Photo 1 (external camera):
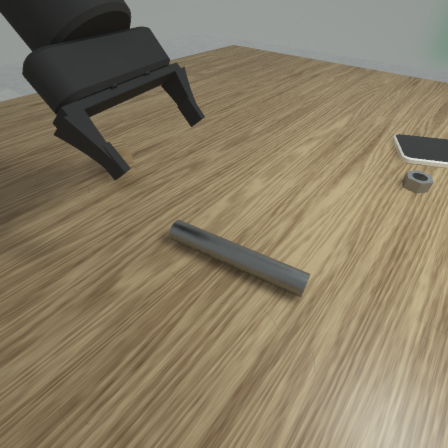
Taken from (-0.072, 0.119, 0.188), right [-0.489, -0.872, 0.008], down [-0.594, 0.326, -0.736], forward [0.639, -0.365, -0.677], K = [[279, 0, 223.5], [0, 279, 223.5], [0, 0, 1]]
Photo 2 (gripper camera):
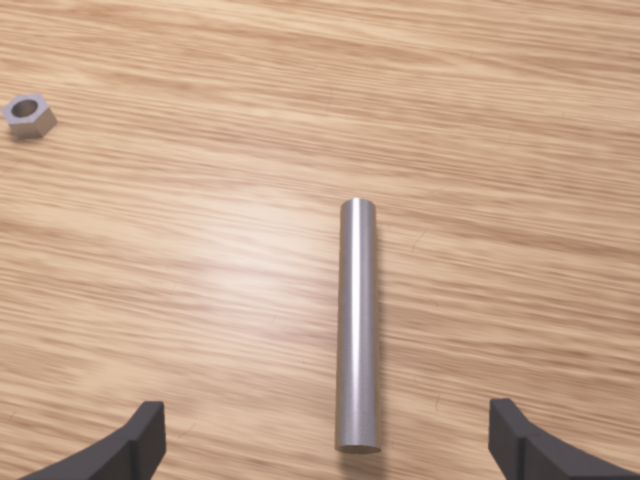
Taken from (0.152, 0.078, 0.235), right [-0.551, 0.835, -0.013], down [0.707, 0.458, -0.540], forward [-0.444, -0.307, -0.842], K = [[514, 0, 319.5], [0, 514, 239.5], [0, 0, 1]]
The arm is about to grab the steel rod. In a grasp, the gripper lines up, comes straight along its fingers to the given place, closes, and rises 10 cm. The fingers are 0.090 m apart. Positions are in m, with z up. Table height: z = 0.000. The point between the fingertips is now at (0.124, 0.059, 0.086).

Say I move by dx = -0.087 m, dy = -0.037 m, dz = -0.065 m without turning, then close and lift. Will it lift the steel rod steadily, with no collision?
No.
